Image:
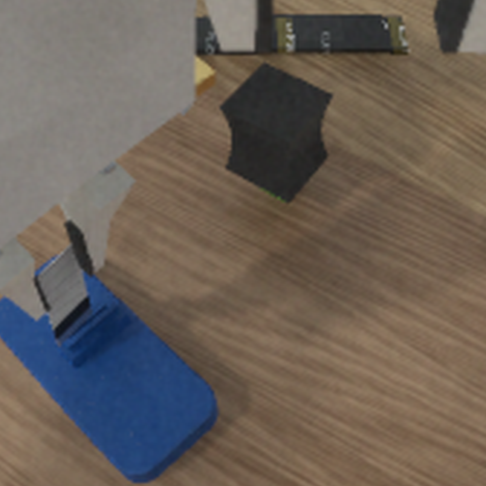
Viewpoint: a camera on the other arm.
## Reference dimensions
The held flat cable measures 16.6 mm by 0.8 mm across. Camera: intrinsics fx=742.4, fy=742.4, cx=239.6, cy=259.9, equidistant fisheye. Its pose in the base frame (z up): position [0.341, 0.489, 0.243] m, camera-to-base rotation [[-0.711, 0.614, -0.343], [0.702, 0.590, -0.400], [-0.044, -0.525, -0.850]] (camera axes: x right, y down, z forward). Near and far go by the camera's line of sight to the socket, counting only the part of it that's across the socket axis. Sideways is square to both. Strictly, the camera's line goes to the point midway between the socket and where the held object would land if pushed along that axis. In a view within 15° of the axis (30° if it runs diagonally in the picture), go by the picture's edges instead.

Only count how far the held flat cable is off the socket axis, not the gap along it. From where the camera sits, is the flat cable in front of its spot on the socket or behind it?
in front

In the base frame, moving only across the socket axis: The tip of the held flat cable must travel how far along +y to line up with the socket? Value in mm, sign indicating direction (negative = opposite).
-1

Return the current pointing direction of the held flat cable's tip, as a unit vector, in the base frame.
[0.14, 0.07, -0.99]

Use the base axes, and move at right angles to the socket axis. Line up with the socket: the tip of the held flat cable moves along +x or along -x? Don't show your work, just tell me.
-x

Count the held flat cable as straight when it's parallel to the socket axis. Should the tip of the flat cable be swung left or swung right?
It should be swung right.

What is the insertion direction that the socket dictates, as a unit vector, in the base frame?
[0.00, 0.00, -1.00]

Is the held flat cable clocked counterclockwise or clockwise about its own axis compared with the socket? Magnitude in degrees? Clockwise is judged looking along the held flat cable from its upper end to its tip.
11° counterclockwise

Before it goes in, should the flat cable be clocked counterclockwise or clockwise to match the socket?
clockwise

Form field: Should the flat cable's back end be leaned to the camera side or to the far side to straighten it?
The back end should be leaned 6° to the camera side.

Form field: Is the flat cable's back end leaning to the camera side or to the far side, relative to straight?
The back end leans 6° to the far side.

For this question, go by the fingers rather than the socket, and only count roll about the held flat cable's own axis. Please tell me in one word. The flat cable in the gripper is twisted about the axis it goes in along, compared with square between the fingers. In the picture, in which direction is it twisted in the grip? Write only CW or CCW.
CCW

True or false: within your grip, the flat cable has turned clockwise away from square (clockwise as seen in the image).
False
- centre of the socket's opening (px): (87, 321)
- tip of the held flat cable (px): (75, 329)
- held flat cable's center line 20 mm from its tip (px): (64, 291)
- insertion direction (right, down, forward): [0.04, 0.52, 0.85]
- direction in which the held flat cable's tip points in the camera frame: [-0.01, 0.65, 0.76]
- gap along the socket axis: 3 mm
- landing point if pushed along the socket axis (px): (77, 333)
